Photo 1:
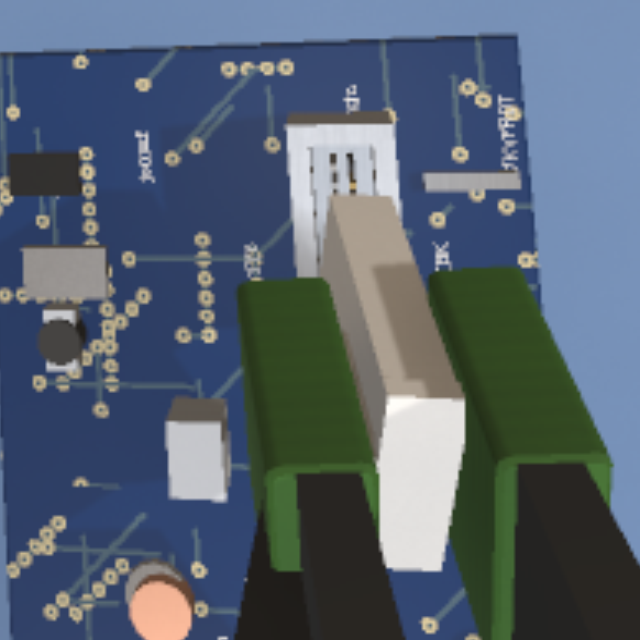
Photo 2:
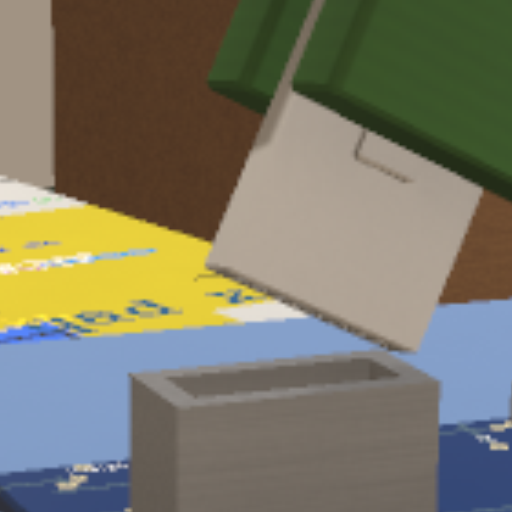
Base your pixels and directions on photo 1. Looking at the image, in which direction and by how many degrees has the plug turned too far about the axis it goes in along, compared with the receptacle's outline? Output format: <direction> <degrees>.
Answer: clockwise 7.2
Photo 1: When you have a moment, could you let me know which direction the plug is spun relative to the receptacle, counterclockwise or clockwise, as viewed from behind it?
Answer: Clockwise
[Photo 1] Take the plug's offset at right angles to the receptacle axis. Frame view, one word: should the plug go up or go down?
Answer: up
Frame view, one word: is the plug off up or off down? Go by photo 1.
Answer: down
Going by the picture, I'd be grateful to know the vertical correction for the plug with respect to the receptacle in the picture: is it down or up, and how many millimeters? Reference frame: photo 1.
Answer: Up, 2.3 mm
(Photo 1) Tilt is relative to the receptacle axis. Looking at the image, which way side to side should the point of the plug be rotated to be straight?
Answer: Right
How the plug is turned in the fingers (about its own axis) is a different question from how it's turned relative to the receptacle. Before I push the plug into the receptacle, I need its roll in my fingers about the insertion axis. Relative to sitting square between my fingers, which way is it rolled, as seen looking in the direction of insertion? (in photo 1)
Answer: Clockwise
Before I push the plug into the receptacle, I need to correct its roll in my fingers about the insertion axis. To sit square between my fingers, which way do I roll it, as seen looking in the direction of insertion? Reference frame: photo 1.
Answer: Counterclockwise
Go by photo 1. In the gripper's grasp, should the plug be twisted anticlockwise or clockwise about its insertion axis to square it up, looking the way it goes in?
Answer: Anticlockwise
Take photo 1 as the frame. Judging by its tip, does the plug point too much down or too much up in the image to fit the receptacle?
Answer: up
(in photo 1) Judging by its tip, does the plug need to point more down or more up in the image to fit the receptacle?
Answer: down
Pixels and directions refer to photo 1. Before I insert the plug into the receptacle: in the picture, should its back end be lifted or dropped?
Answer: Lifted
